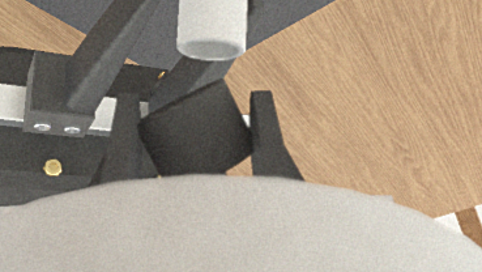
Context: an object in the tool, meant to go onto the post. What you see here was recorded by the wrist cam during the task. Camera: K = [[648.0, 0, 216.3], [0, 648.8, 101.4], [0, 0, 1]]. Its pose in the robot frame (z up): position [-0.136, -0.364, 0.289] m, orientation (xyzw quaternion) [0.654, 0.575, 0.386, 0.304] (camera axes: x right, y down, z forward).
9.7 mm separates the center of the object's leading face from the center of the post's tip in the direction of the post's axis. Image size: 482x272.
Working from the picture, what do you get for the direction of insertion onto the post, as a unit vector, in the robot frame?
[-0.30, 0.20, -0.93]

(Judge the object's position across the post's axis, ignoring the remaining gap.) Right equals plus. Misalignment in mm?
-5.8 mm

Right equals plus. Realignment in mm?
5.8 mm

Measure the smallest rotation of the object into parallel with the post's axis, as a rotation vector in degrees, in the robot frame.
[27, -17, -12]

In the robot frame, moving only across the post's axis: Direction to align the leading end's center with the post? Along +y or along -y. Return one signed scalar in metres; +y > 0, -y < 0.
+0.0057

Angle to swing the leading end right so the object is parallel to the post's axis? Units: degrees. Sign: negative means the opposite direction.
+30

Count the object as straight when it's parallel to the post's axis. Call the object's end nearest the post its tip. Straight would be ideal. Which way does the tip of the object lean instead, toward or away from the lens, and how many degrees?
Toward the lens, 18°

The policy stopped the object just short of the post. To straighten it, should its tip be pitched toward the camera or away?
Its tip should be pitched away from the camera.

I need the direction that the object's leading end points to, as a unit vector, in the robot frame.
[-0.55, -0.31, -0.77]
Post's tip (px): (211, 50)
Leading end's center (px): (178, 100)
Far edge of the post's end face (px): (209, 60)
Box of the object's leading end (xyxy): [133, 77, 223, 124]
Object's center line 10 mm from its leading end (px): (202, 147)
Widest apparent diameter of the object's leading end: 102 px
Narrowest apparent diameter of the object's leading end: 6 px
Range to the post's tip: 12.5 cm
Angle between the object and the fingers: 59°
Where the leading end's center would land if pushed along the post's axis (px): (181, 52)
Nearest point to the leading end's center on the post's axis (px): (208, 99)
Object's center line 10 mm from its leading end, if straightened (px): (175, 152)
